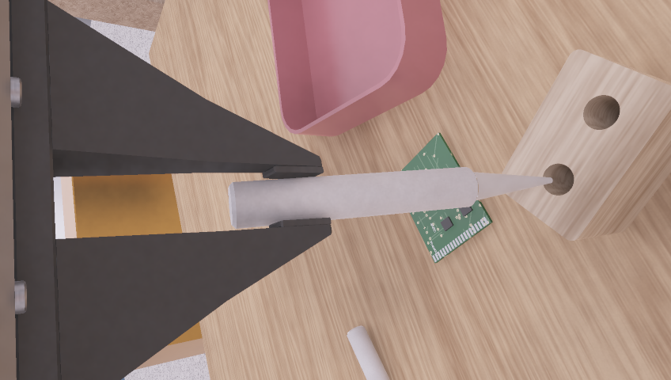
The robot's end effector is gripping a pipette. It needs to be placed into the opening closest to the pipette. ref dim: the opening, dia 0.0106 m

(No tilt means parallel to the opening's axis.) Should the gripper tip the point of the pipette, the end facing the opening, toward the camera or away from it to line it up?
Away from it
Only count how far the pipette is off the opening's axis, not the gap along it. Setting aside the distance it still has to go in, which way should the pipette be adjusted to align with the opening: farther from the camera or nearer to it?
Nearer
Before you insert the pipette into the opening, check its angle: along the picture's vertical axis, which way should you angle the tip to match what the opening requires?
Down
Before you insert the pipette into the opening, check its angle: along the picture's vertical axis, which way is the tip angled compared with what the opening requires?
Up
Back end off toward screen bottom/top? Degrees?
Toward screen bottom, 3°
